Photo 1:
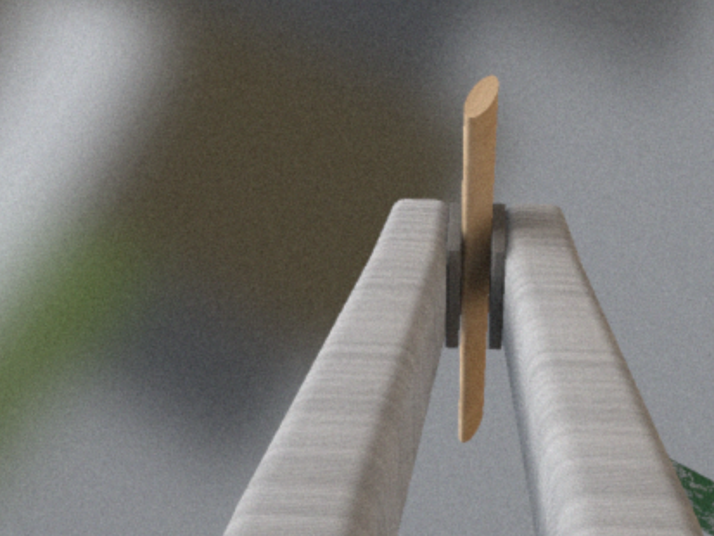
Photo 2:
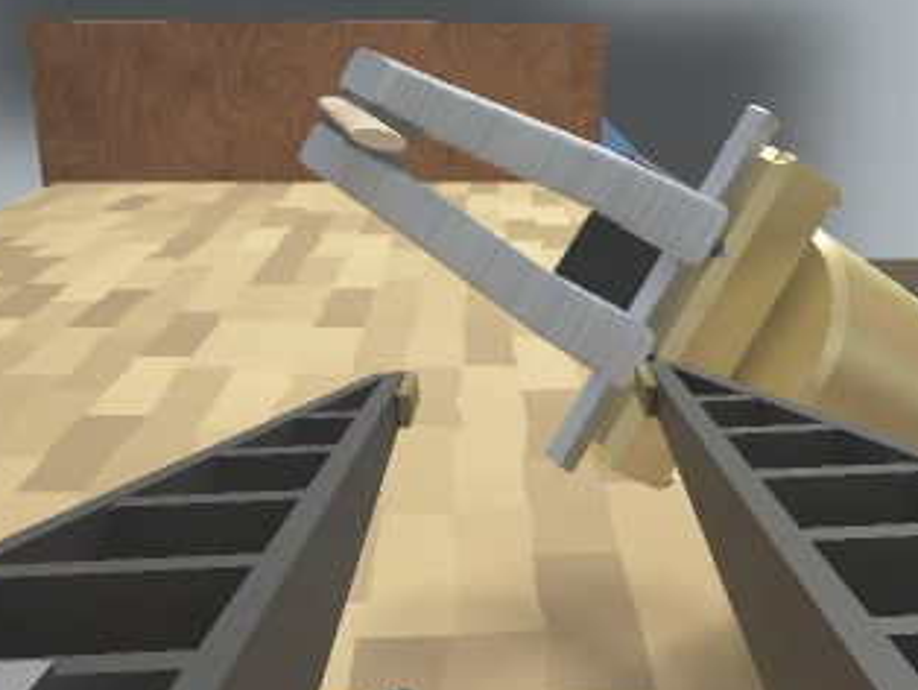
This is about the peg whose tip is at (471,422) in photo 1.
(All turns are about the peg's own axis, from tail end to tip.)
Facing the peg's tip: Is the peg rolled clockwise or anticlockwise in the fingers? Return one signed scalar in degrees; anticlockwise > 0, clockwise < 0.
19.2

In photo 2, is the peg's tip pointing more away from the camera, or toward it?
toward
